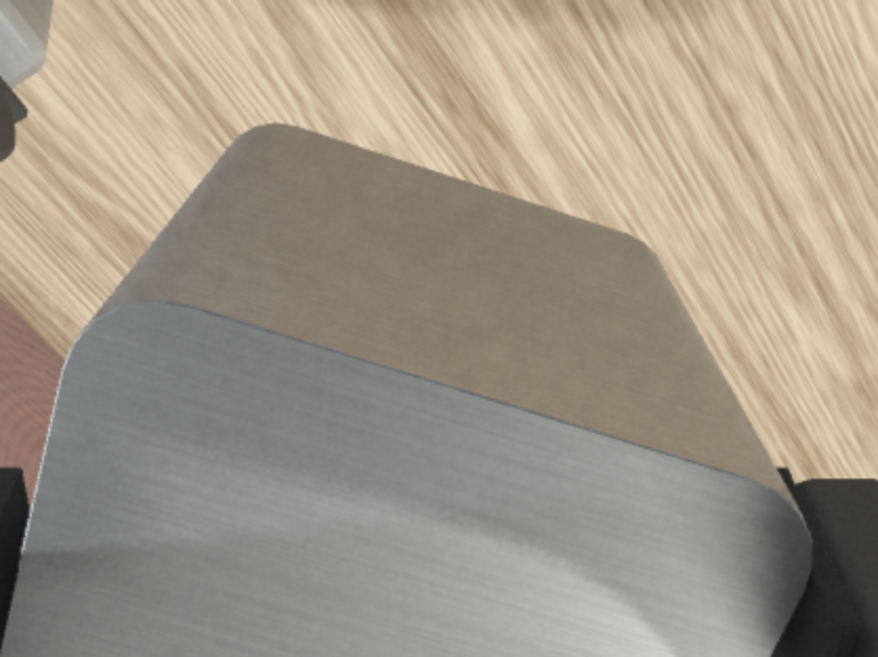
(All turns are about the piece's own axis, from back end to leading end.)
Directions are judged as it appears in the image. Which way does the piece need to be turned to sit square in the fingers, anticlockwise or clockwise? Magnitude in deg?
18° anticlockwise
